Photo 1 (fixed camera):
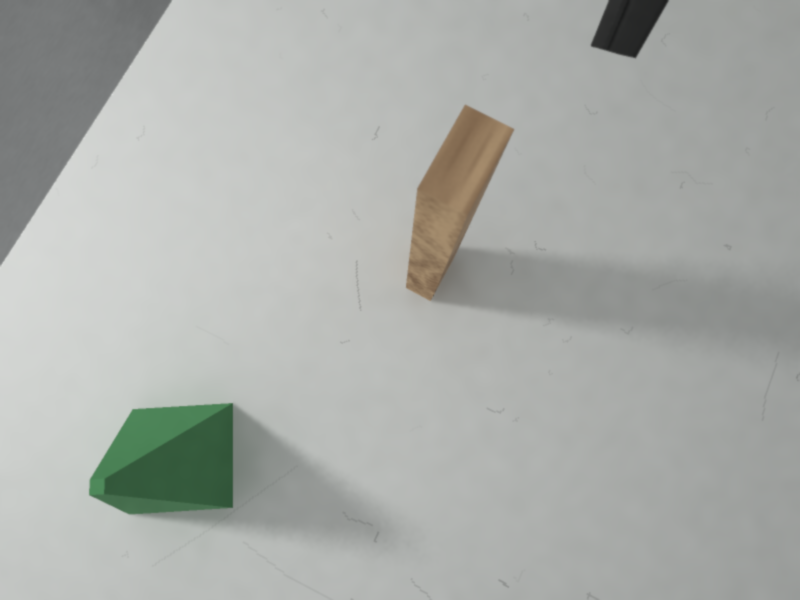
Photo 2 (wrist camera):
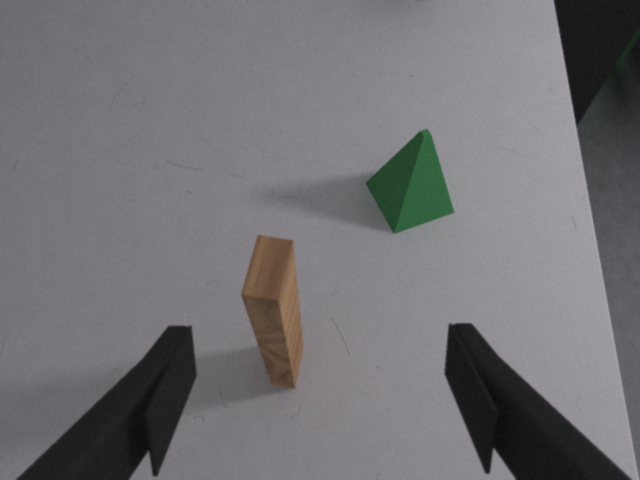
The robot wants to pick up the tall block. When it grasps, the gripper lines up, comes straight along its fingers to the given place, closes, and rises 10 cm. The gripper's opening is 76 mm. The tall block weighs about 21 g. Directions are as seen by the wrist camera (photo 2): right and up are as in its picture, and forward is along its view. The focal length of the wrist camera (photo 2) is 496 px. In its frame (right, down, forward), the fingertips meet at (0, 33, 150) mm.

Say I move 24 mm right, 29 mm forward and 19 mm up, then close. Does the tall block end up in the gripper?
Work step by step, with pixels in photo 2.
Open fingertips: (281, 279) and (492, 277)
Their height above the table: 107 mm
Way in: a finger hits the tall block at (277, 300).
Answer: No.
